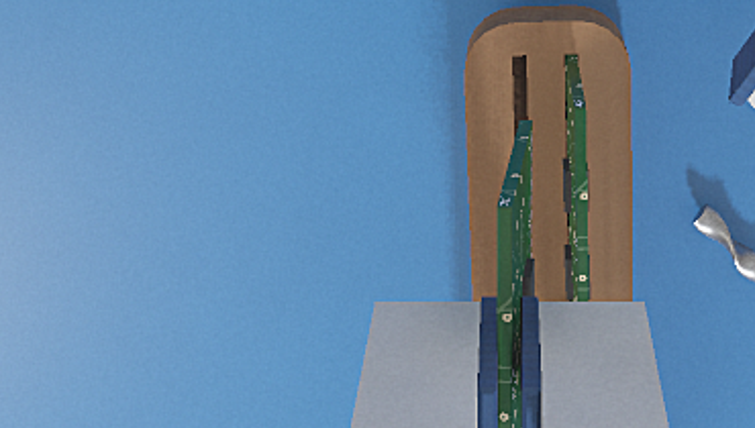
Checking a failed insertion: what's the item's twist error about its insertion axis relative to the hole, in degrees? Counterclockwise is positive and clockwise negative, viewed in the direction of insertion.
-2°

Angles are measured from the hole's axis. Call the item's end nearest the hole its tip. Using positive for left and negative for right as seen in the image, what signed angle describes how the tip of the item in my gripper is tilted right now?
-5°

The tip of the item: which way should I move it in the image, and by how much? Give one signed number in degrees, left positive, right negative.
5°
